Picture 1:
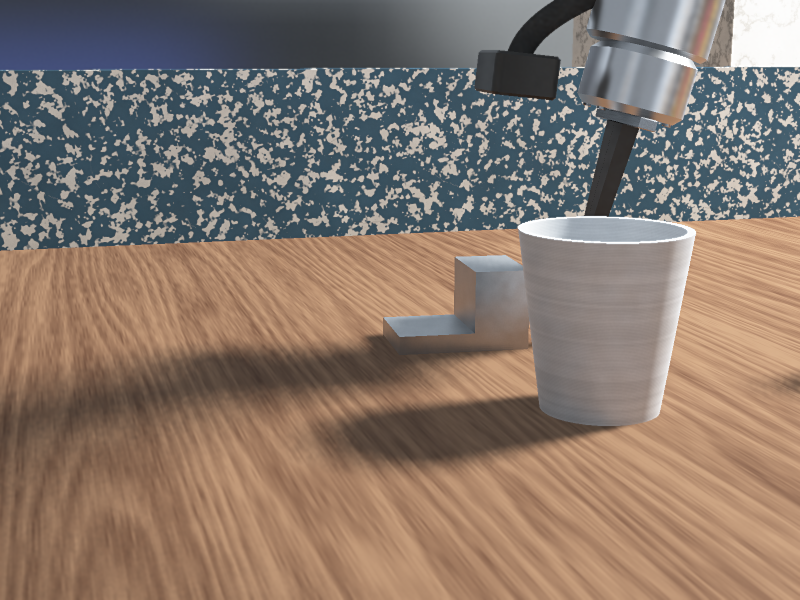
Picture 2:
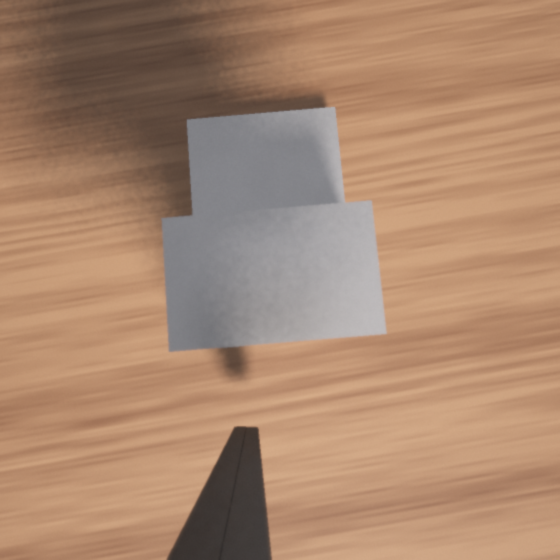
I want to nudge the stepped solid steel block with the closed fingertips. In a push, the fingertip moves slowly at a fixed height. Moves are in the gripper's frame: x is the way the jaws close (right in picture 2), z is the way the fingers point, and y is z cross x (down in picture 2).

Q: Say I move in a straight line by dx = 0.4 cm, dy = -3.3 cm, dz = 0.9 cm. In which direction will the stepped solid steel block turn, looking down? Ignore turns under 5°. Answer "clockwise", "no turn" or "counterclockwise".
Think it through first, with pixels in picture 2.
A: The push goes from (246, 434) to (263, 314).
In picture 2, it goes mostly up.
The center of mass is at (272, 256).
The push's line passes through the center of mass.
Pushing up, through the center of mass, slides it with almost no turn.
Answer: no turn

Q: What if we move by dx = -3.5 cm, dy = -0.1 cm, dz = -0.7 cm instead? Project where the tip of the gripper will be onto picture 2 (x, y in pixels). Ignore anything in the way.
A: (117, 437)
